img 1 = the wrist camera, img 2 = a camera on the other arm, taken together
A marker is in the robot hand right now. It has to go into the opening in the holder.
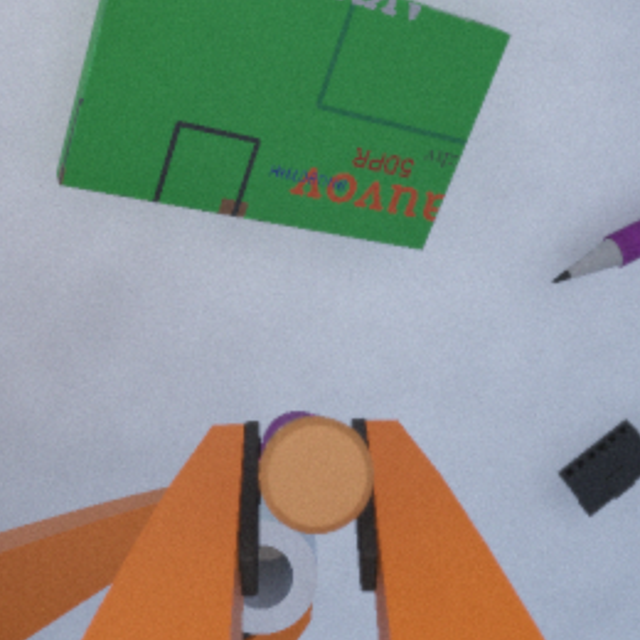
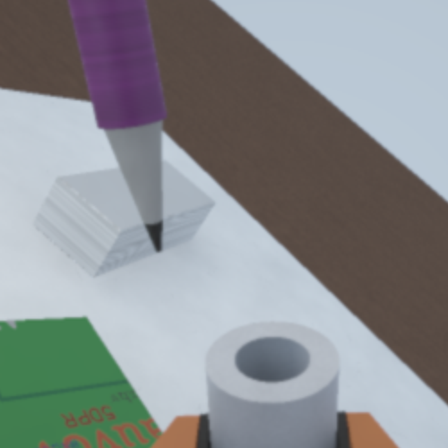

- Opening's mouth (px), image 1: [261, 577]
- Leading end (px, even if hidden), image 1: [293, 441]
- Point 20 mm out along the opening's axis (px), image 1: [257, 611]
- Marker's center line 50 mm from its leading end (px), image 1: [302, 454]
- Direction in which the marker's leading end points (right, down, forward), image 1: [-0.08, 0.16, 0.98]
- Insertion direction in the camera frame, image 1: [-0.05, 0.01, 1.00]
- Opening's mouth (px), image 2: [272, 358]
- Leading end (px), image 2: [159, 251]
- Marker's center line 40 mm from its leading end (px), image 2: [117, 50]
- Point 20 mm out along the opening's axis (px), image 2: [271, 265]
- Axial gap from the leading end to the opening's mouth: 10.8 mm
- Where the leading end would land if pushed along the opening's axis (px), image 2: [164, 295]
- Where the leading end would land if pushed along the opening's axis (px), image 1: [293, 431]

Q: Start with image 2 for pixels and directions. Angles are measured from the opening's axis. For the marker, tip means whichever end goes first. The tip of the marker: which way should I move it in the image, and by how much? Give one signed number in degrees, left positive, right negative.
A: 6°

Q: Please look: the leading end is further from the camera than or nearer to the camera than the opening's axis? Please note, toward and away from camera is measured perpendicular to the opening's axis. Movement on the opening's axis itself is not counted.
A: Further

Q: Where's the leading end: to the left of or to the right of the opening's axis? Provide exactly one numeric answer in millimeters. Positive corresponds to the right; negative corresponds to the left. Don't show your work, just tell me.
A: -20.8

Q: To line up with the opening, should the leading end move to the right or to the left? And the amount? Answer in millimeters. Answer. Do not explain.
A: Right, 20.8 mm

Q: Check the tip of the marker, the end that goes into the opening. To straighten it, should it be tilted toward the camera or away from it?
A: Away from it
